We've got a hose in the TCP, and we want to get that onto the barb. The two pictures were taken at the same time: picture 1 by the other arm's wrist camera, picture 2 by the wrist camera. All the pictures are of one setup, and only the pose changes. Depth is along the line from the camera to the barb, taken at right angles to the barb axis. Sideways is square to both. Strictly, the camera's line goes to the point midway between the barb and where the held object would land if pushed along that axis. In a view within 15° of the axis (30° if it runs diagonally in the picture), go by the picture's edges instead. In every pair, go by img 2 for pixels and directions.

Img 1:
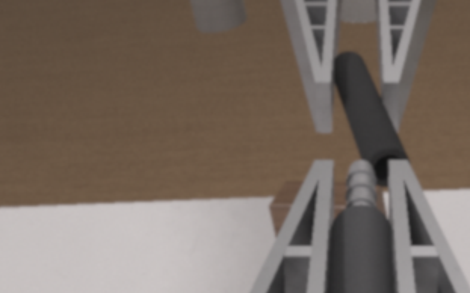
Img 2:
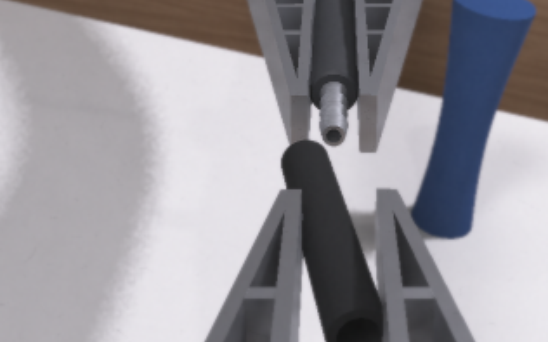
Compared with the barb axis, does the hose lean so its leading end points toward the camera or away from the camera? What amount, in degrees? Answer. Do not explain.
Away, 0.8°

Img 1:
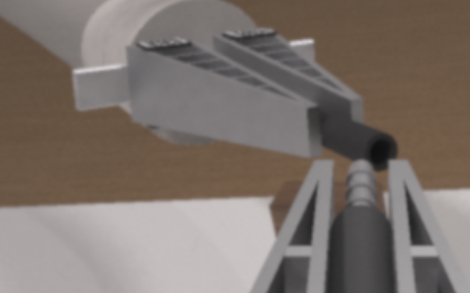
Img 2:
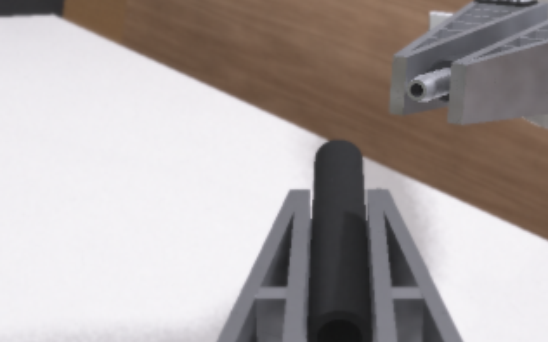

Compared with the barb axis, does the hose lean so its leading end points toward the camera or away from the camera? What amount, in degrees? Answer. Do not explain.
Away, 19.4°

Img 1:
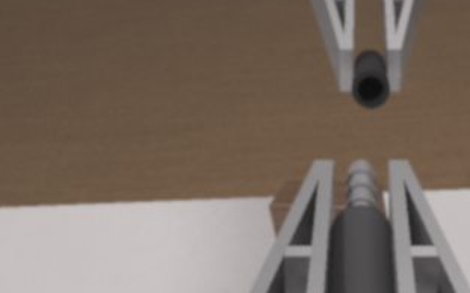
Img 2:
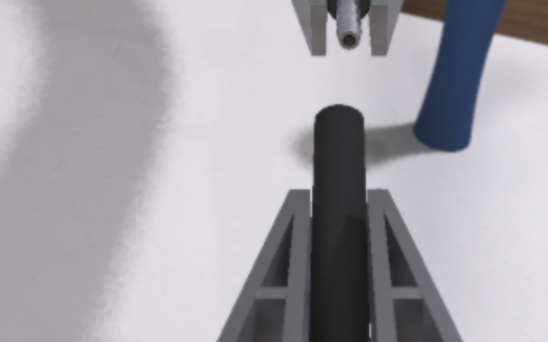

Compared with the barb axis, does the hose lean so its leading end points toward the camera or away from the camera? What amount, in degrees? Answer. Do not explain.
Toward, 17.7°

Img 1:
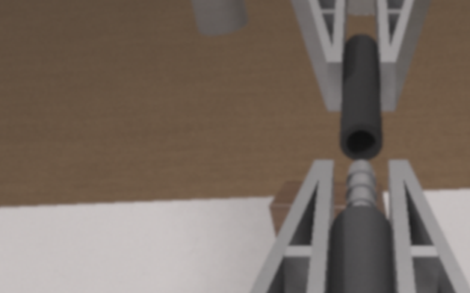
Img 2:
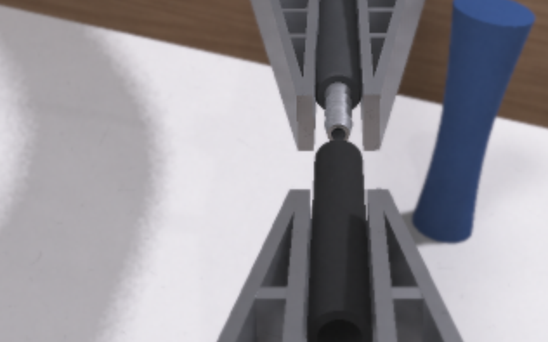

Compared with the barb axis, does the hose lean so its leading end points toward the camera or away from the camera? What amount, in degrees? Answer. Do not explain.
0.0°

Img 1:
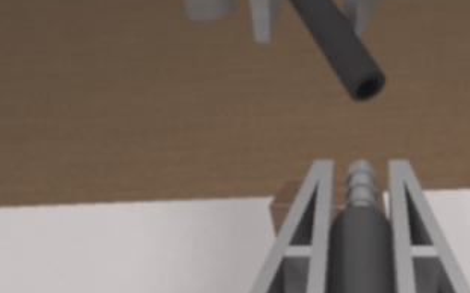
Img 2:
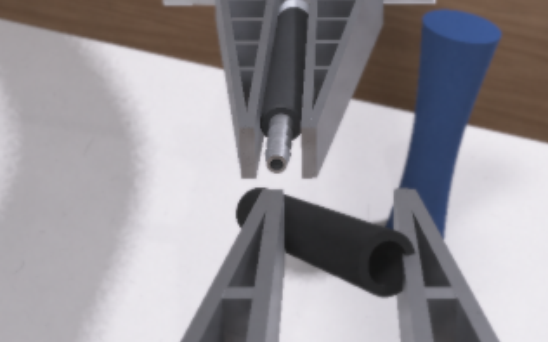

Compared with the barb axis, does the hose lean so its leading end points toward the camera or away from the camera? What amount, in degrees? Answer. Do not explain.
Away, 27.0°

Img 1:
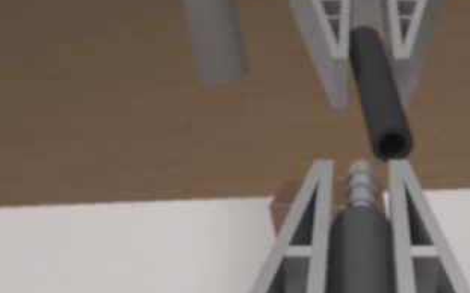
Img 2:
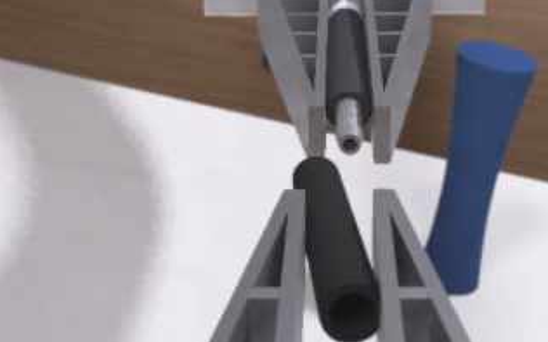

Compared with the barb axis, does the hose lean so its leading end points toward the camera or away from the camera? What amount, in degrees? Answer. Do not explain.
Away, 4.2°
